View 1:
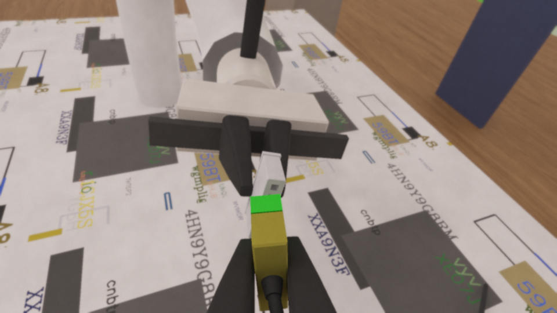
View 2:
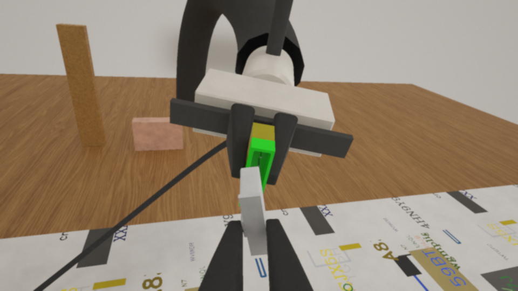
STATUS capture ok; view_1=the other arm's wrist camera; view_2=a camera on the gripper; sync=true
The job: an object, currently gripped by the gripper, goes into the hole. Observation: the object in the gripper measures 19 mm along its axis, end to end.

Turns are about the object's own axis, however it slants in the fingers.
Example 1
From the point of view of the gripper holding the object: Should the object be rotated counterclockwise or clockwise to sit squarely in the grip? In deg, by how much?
4.7 degrees clockwise
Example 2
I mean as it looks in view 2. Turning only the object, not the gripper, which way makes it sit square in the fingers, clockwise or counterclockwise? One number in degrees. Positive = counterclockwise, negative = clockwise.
-4.7
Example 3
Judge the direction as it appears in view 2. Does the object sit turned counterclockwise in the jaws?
Yes
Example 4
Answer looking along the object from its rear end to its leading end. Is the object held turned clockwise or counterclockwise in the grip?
Counterclockwise
